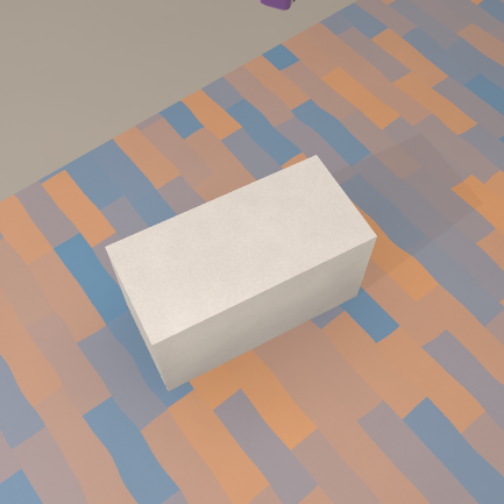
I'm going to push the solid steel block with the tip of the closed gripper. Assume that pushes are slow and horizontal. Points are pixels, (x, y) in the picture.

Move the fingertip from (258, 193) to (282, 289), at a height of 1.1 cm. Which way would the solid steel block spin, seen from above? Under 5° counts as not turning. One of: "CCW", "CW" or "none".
CW
